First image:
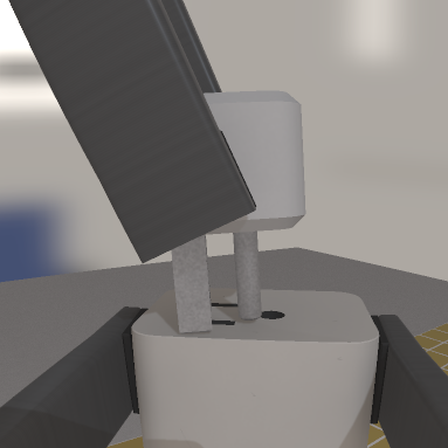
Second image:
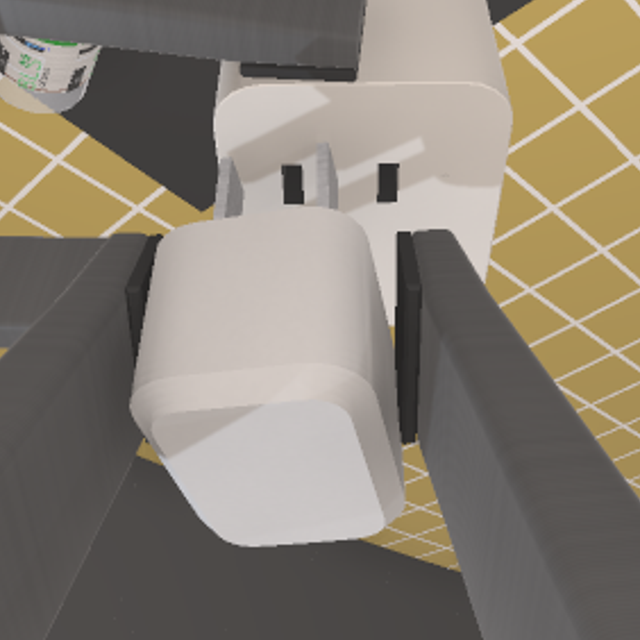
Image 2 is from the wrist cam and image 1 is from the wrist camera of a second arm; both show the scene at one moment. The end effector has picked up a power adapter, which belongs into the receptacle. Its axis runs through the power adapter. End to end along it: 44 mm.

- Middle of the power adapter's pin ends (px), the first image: (221, 320)
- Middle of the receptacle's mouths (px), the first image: (244, 314)
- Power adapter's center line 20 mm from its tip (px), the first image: (214, 222)
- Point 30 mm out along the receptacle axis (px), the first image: (245, 174)
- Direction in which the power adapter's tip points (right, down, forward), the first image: [0.04, 0.97, 0.23]
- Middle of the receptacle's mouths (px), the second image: (340, 210)
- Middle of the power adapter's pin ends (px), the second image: (288, 194)
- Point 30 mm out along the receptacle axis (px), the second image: (343, 398)
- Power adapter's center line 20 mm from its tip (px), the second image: (283, 308)
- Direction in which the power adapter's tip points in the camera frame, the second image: [0.00, -0.65, 0.76]
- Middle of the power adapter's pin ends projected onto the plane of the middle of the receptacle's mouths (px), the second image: (288, 190)
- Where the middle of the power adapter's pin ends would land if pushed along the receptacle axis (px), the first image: (221, 323)
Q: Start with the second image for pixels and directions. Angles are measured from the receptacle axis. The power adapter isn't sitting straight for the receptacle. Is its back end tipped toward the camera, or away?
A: Toward
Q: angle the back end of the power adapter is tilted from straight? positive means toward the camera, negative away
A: +4°
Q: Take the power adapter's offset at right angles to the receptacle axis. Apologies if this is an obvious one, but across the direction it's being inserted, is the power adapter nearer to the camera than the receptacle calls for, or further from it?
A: nearer
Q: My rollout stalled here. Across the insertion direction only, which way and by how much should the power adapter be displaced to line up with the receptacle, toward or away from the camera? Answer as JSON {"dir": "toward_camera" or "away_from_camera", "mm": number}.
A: {"dir": "away_from_camera", "mm": 3.7}
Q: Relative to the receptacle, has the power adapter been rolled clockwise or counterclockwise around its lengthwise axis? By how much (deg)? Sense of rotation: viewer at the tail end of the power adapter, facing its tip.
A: Counterclockwise, 10 degrees
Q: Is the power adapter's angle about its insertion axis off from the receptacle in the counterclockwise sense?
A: Yes.
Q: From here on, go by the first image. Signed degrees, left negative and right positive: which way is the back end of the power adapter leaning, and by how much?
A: -4°
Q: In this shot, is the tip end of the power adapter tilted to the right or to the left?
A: It's tilted to the right.
